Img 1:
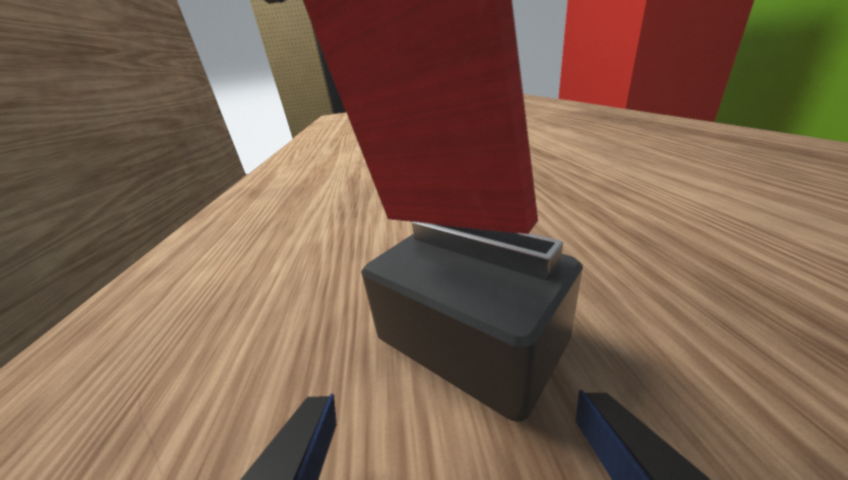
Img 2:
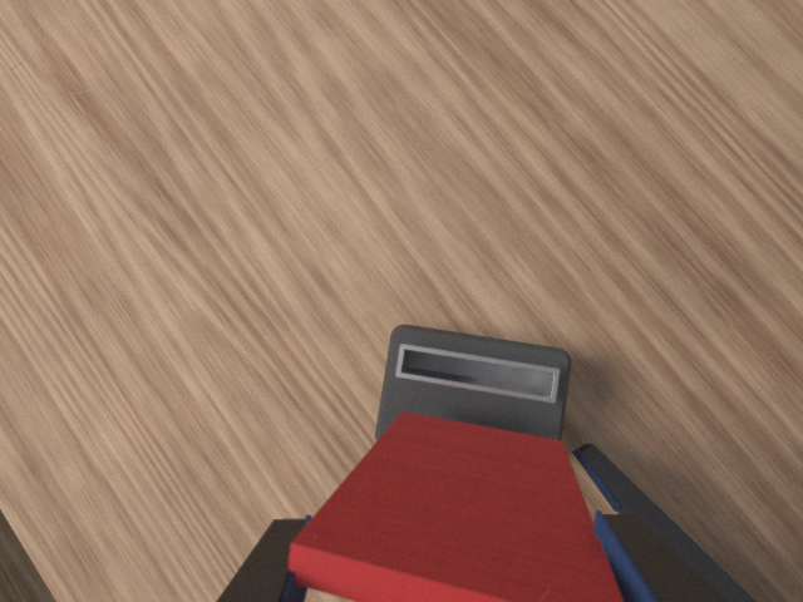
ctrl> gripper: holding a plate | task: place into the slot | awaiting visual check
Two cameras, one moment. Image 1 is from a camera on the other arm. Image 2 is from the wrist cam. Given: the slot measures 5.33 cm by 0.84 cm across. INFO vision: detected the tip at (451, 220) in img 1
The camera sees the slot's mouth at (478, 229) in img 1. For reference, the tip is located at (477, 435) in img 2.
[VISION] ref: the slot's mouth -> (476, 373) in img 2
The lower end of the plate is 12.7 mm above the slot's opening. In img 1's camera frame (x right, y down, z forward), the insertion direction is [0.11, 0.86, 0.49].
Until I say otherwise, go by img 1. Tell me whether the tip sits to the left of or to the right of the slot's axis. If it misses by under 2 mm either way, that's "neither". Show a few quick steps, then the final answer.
Tip at (451, 220), slot at (478, 229)
Gap along the axis ≈ 12.7 mm
Pushed straight in, it lands at (454, 255)
Its miss has a component of 25.3 px left
Scale that way ≈ 2.88 px/mm
Offset = 25.3 / 2.88 = 8.8 mm
=> left

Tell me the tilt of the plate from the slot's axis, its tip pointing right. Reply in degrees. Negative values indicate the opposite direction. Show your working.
Tip at (451, 220)
50 mm back along its center line: (400, 35)
If it were straight, that would be at (437, 26)
The difference has a component of 36.9 px left
At about 4.3 px/mm, that's 36.9 / 4.3 = 8.6 mm
Its rear end leans asin(8.6 / 50) = 10° that way, so its tip points right
=> 10

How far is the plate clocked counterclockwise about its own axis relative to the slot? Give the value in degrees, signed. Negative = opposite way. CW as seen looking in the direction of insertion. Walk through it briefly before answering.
Across its tip, its midline runs from (393, 215) to (533, 228)
Matched to the slot, that would run from (395, 214) to (532, 229)
So it's rolled about 1° counterclockwise
=> 1

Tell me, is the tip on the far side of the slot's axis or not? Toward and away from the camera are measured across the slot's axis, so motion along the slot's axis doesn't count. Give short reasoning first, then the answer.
Tip at (451, 220), slot at (478, 229)
Gap along the axis ≈ 12.7 mm
Pushed straight in, it lands at (454, 255)
Its miss has a component of 23.9 px to the near side
Scale that way ≈ 1.42 px/mm
Offset = 23.9 / 1.42 = 16.8 mm
=> no

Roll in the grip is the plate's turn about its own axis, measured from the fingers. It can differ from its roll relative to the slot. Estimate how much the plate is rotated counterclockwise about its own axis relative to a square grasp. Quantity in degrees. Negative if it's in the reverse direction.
-8

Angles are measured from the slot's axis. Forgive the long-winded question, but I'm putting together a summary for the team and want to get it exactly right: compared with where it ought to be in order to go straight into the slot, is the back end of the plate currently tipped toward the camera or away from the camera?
Toward
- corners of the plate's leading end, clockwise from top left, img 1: (387, 219), (399, 210), (538, 221), (528, 234)
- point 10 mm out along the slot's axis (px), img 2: (479, 375)
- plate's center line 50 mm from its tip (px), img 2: (464, 508)
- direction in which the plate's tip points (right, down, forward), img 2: [0.23, -0.02, 0.97]
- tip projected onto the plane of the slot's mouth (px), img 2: (474, 427)

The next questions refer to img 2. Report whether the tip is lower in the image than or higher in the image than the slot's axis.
lower

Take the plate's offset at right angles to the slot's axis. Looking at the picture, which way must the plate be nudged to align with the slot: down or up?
Up
